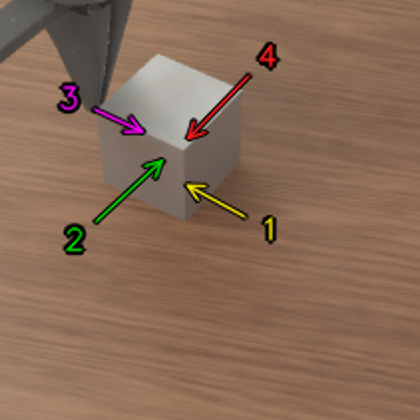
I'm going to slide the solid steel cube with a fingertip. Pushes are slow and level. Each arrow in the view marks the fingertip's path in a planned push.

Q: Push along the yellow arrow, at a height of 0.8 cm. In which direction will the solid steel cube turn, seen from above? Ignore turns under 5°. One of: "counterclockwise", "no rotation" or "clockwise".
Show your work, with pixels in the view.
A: The push goes from (244, 216) to (187, 185).
In the view, it goes mostly left.
The center of mass is at (171, 136). Projected to the push's height, it's at (172, 158).
The push's line passes below the center of mass.
Pushing left, below the center of mass, turns it clockwise.
Answer: clockwise
